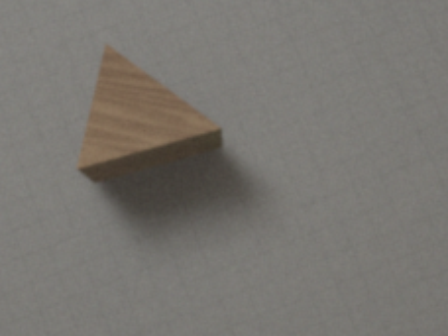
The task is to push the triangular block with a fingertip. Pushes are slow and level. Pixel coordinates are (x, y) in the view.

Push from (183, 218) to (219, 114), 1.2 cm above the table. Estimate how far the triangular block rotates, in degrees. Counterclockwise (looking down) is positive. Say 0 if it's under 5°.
45
